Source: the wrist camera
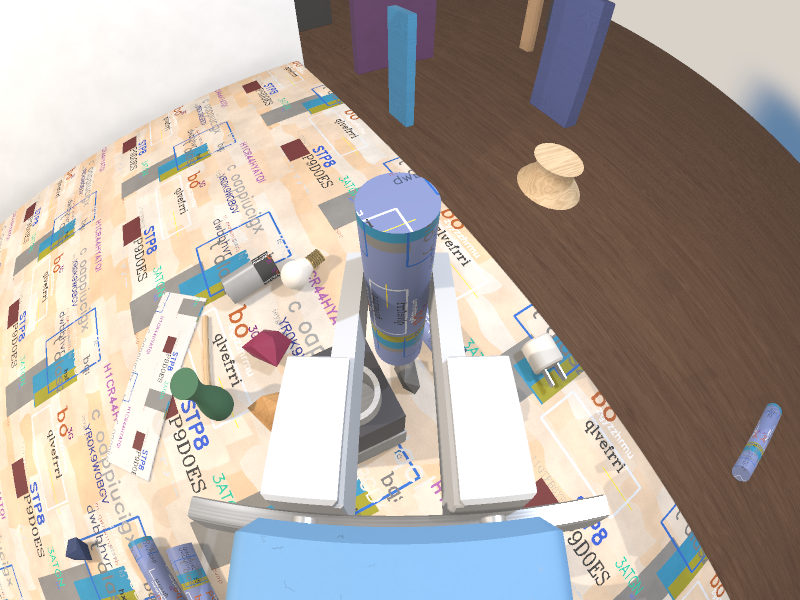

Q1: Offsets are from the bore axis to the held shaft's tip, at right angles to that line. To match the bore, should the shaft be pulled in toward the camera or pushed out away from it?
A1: Pulled in
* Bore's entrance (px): (349, 391)
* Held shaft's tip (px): (398, 343)
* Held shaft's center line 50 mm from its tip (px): (398, 289)
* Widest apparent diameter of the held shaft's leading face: 47 px
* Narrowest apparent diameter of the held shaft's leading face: 43 px
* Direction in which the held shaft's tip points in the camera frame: [0.00, 0.49, 0.87]
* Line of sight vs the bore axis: 17 deg
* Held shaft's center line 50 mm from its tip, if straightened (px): (398, 289)
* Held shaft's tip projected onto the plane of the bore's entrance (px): (398, 349)
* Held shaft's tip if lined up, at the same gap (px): (347, 387)
